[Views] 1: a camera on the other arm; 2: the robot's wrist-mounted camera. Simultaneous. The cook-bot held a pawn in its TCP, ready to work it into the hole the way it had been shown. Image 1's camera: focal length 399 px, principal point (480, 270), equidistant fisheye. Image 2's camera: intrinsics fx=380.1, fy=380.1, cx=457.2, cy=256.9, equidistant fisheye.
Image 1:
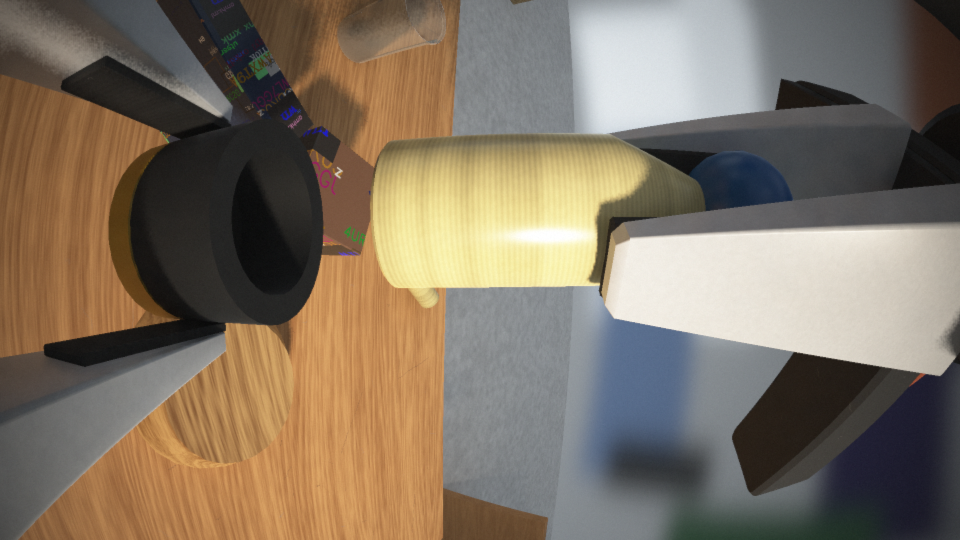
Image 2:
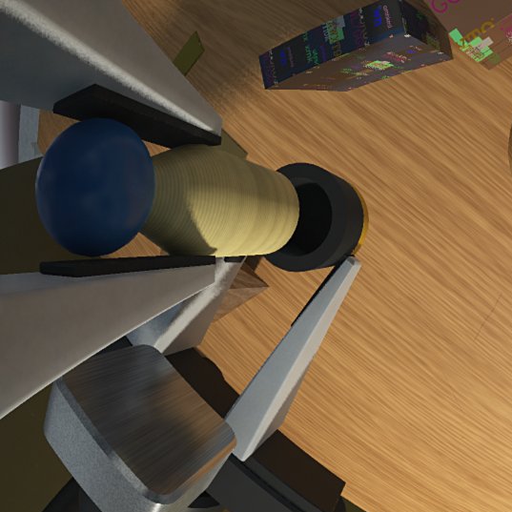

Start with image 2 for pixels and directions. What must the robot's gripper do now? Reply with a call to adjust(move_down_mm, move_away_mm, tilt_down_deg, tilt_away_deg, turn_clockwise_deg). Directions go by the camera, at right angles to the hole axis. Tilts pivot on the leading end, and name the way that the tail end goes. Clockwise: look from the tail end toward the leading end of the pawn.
adjust(0.0, 0.0, 0, 0, 0)
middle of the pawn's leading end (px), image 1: (394, 214)
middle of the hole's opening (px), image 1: (277, 221)
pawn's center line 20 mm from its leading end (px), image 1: (548, 209)
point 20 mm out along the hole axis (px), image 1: (405, 213)
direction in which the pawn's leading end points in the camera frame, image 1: [-1.00, 0.01, 0.09]
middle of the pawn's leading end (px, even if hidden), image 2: (263, 211)
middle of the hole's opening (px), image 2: (295, 216)
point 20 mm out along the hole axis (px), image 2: (259, 211)
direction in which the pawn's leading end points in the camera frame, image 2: [0.01, -0.04, 1.00]
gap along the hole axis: 18.4 mm
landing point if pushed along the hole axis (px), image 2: (295, 216)
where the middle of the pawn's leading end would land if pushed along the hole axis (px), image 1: (277, 221)
